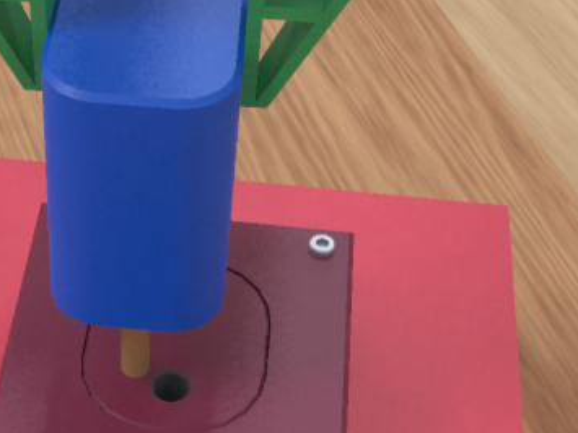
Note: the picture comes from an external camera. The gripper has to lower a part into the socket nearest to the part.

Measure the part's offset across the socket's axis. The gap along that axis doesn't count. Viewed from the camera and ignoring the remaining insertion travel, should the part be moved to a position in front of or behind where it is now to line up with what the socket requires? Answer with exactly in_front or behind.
in_front

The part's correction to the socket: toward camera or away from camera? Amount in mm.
Toward camera, 1.5 mm.

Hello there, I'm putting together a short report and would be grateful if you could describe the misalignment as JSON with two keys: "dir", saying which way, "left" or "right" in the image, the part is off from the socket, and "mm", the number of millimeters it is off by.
{"dir": "left", "mm": 5.9}

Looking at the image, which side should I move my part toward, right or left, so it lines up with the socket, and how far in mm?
Right, 5.9 mm
